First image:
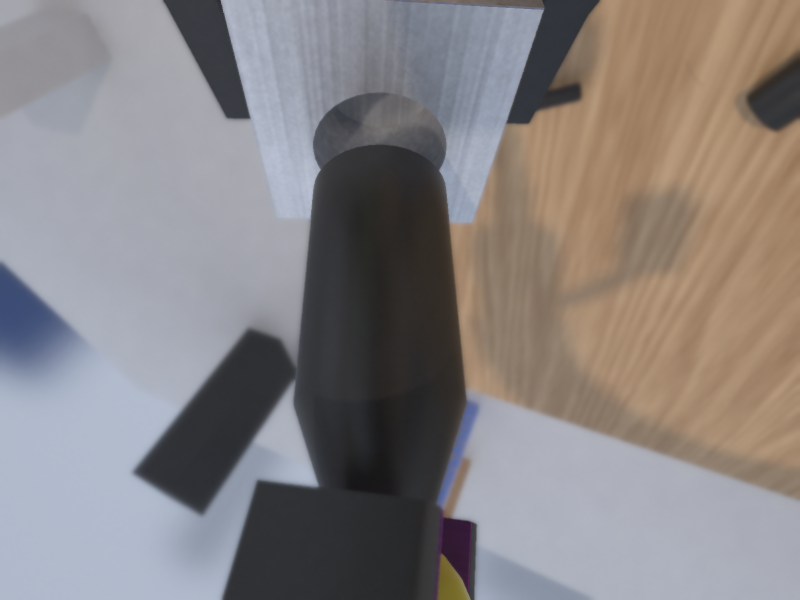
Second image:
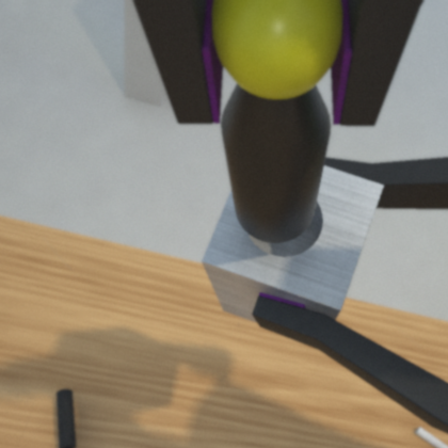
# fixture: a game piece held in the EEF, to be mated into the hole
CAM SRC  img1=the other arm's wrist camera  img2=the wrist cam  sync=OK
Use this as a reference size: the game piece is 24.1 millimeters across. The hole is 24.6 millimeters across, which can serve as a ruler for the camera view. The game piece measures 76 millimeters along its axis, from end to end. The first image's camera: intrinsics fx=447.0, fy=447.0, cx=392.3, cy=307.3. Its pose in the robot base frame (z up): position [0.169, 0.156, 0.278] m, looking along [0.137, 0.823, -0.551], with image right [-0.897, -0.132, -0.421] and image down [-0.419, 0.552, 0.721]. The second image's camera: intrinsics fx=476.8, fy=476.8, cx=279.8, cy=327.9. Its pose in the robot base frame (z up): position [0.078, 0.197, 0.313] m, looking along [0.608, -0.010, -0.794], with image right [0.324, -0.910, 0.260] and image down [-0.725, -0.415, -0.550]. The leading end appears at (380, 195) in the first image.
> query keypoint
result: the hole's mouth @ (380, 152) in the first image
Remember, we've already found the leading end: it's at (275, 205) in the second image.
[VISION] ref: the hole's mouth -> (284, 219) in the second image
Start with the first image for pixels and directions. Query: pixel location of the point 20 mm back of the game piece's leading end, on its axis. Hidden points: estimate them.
(380, 288)

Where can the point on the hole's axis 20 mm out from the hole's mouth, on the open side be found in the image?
(380, 238)

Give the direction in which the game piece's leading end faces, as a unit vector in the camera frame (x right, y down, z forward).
[-0.02, -0.87, 0.49]

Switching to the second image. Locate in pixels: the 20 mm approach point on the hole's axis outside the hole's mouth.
(285, 189)

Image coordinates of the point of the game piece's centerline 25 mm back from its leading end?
(275, 160)

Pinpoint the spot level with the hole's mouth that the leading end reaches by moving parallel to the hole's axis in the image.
(274, 217)

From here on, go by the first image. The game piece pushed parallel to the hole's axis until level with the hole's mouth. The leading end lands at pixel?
(380, 165)

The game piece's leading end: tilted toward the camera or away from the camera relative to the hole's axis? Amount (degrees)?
Away, 0.2°

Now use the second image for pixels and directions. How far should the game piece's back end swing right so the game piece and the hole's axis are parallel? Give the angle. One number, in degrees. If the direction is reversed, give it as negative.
-0.2

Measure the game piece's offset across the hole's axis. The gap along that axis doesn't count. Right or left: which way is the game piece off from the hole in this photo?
It's off to the left.
